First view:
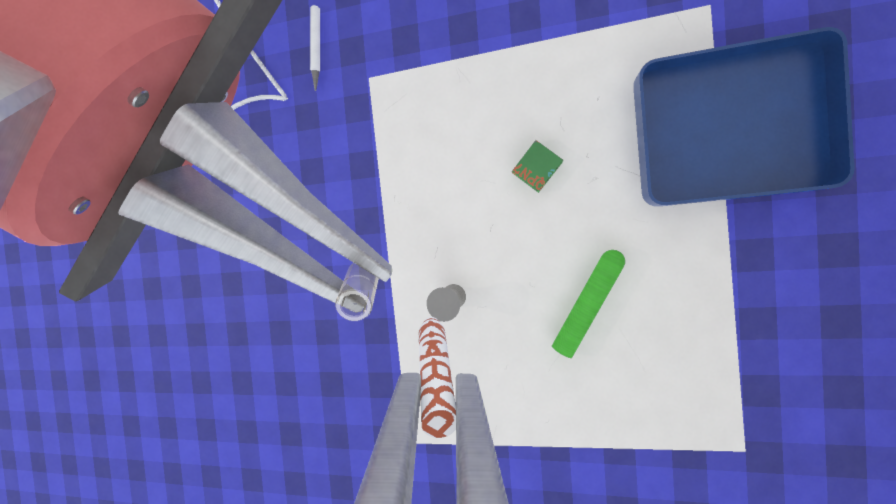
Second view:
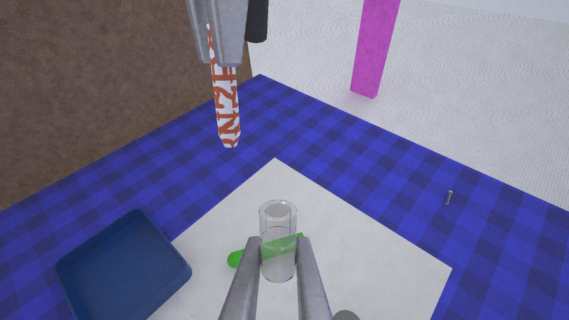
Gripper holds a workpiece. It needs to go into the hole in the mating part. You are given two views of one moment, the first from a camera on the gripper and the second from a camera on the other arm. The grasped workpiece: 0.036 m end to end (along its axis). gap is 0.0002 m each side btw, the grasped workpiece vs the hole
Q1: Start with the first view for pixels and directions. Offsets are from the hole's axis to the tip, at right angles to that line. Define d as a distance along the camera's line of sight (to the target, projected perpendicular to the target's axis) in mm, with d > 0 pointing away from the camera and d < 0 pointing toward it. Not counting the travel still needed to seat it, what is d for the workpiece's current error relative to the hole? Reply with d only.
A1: -5.3

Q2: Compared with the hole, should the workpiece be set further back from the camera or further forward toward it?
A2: Further back

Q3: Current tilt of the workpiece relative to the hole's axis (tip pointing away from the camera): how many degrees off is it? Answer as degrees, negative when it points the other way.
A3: 0
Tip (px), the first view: [431, 323]
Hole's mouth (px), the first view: [353, 305]
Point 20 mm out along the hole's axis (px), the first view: [342, 344]
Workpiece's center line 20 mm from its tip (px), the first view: [435, 370]
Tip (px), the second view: [230, 145]
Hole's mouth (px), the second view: [277, 208]
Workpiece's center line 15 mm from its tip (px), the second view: [226, 100]
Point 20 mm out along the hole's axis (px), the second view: [277, 143]
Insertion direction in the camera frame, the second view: [0.00, 0.93, 0.36]
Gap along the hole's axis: 13.8 mm
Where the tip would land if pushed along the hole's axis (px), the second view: [233, 182]
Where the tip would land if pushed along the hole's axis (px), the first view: [429, 299]
